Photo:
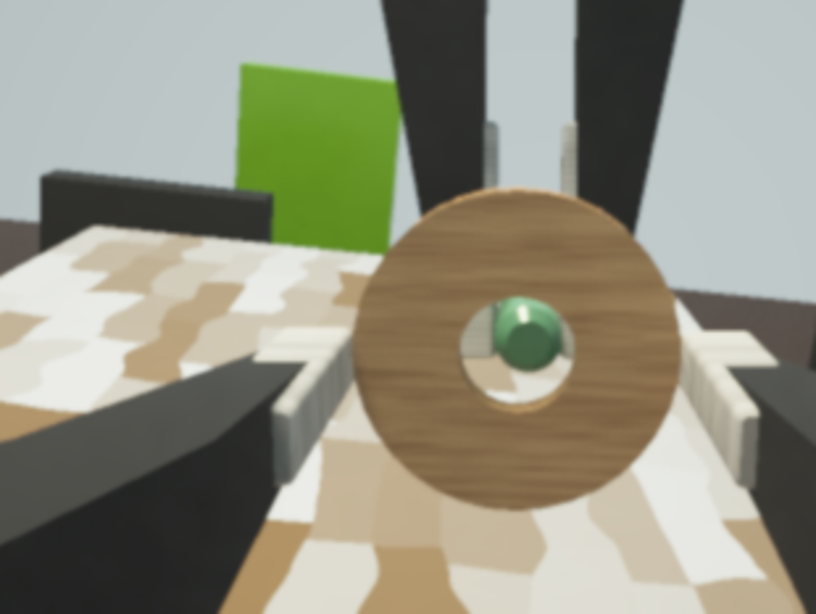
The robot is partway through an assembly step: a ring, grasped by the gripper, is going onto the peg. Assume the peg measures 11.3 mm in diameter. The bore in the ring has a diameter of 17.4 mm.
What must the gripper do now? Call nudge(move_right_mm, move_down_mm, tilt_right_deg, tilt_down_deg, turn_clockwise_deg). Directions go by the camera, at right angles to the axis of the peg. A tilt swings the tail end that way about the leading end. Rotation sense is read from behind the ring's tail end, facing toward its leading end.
nudge(1.8, 2.1, 0, 0, 0)
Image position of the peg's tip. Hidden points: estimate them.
(528, 342)
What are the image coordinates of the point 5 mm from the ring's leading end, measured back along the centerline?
(517, 355)
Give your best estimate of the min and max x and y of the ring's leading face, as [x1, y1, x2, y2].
[358, 188, 675, 496]
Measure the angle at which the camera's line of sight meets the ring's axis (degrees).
13.5°
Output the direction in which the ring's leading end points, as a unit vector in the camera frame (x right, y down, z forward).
[-0.02, -0.20, 0.98]
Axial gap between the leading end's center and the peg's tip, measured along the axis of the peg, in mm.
Unclear from nearly end-on: probably 6 to 24 mm. A look from the side would help.
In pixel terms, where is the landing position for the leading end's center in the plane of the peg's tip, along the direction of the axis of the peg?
(517, 330)
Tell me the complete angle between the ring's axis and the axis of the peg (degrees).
0.0°
